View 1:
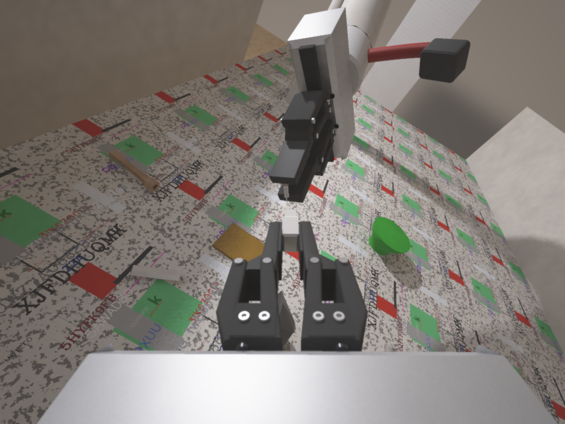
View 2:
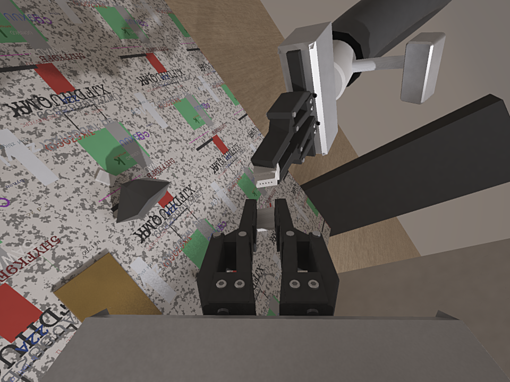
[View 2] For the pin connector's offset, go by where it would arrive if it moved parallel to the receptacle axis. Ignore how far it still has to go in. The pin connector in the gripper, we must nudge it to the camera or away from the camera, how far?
To the camera, 2.6 mm.
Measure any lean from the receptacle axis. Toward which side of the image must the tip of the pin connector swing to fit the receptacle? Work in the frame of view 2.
Right
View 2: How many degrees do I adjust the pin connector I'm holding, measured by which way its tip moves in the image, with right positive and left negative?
4°
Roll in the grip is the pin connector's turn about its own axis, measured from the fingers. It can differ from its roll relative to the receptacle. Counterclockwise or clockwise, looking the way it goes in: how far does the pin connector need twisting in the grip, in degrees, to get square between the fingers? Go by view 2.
clockwise, 12 degrees
